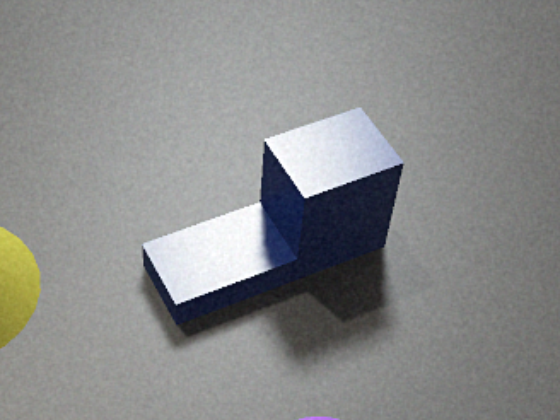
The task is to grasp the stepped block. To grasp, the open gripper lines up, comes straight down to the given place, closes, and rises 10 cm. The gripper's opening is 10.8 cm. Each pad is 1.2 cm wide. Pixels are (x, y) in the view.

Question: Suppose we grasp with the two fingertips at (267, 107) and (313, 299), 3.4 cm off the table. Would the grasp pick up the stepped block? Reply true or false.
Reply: true
